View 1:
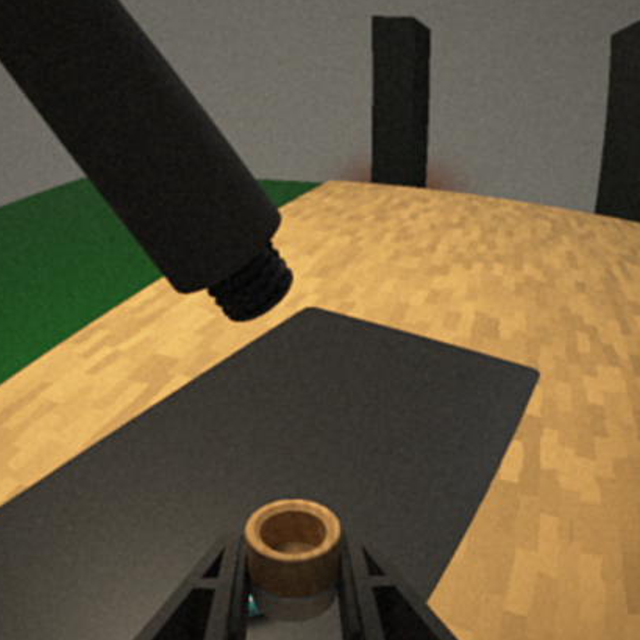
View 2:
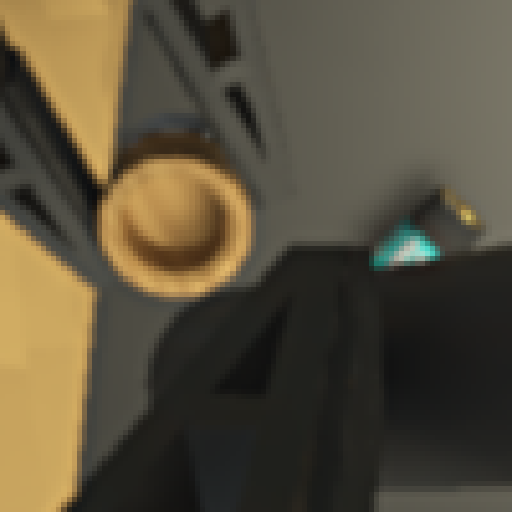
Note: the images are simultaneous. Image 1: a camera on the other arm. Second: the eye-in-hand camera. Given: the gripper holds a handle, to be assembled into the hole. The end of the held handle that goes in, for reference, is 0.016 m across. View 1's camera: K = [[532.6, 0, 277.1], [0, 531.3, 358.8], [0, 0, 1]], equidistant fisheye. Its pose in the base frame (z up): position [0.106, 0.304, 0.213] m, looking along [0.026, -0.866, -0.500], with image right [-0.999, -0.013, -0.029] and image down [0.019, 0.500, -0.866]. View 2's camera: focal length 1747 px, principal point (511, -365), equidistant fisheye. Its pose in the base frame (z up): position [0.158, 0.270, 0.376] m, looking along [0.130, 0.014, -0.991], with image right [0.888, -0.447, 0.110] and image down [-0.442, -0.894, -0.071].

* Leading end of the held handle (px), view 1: (260, 296)
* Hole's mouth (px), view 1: (293, 527)
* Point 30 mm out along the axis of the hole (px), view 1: (291, 420)
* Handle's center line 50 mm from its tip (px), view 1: (100, 84)
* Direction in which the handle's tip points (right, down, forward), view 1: [0.52, 0.66, 0.54]
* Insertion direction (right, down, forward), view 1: [0.02, 0.92, 0.39]
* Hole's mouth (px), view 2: (174, 228)
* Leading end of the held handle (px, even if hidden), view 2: (214, 392)
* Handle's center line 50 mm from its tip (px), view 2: (381, 379)
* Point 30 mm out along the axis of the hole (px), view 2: (170, 308)
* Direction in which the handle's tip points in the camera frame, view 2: [-0.47, 0.41, 0.78]
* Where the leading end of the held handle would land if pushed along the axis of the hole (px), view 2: (213, 223)
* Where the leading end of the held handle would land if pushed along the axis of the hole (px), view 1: (269, 522)

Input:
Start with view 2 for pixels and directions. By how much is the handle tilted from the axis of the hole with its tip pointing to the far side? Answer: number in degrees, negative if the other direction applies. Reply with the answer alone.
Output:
29.1

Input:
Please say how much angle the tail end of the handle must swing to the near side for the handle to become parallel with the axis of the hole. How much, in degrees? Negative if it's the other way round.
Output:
-29.1

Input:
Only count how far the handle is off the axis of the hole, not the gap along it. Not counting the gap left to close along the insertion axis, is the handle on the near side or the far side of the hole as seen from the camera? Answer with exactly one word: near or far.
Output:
near

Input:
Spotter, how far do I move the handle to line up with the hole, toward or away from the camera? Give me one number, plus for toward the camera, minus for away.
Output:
-1.1 mm

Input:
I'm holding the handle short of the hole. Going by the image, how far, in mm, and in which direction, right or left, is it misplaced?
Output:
5.9 mm, right

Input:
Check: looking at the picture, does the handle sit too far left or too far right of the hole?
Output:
Too far right

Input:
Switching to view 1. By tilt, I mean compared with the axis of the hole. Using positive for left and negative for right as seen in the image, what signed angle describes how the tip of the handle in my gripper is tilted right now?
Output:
-30.1°

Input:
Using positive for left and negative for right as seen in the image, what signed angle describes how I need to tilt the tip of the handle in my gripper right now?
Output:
30.1°

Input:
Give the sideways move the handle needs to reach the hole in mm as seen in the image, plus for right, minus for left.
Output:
+5.6 mm
